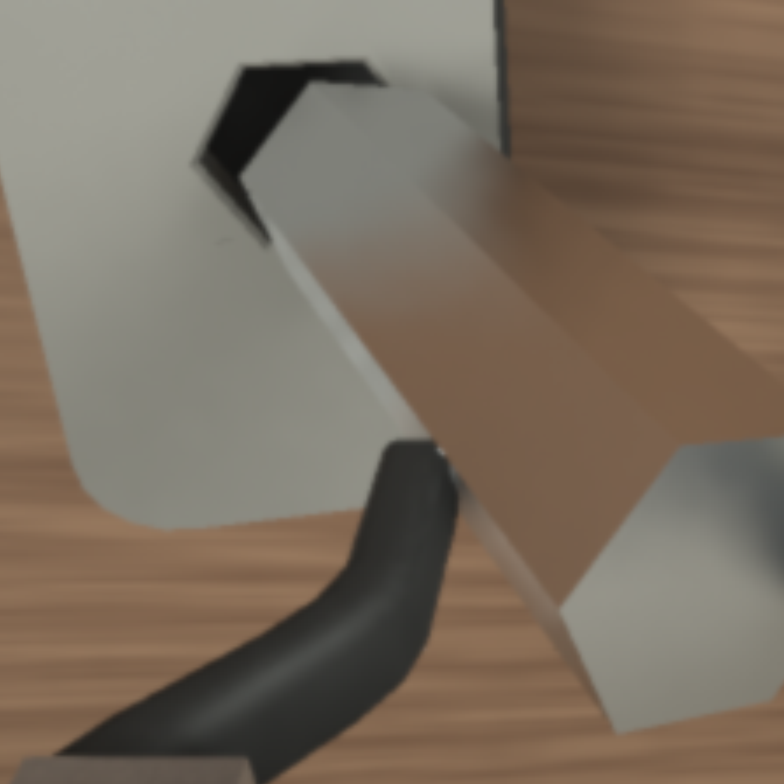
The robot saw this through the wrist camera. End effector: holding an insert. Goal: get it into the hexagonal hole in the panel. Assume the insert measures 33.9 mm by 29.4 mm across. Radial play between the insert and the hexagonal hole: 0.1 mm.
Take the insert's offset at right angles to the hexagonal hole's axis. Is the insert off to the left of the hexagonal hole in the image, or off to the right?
It's off to the right.
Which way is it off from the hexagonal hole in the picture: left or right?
Right
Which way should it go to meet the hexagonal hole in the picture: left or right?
Left
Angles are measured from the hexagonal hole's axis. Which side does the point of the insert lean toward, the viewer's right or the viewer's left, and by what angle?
The viewer's left, 16°
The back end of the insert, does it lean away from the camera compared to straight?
No
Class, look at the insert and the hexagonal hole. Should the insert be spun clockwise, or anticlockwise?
anticlockwise
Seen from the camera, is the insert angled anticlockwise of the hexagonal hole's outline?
No
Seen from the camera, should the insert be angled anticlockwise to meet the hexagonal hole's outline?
Yes
